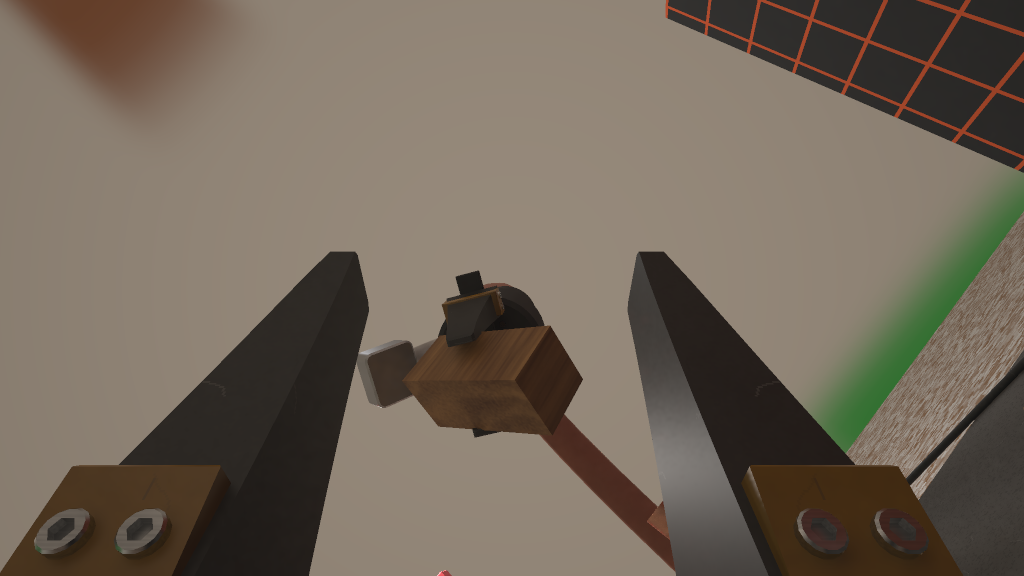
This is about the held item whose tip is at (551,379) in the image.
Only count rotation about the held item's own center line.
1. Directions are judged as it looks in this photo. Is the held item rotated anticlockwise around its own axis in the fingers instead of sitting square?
Yes
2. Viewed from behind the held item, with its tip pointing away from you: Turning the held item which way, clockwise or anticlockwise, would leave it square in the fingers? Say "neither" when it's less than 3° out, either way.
Anticlockwise
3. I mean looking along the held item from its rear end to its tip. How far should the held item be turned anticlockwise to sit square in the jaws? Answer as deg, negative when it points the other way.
+23
